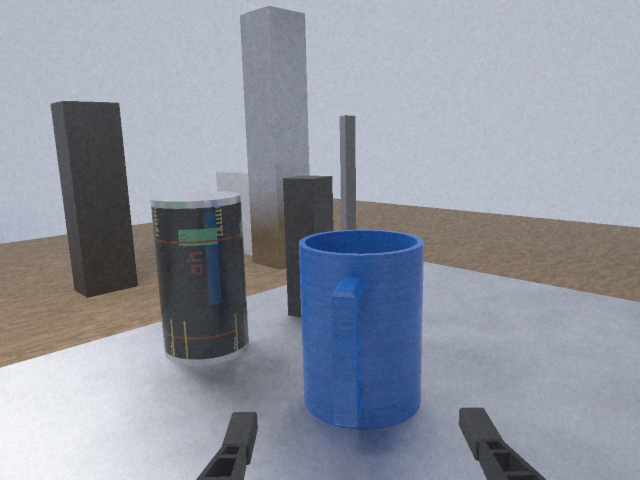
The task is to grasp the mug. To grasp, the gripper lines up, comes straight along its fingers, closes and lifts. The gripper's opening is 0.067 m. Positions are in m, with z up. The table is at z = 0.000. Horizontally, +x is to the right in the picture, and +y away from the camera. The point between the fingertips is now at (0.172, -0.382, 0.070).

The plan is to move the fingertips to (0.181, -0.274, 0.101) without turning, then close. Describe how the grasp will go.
It slips out as the fingers close.
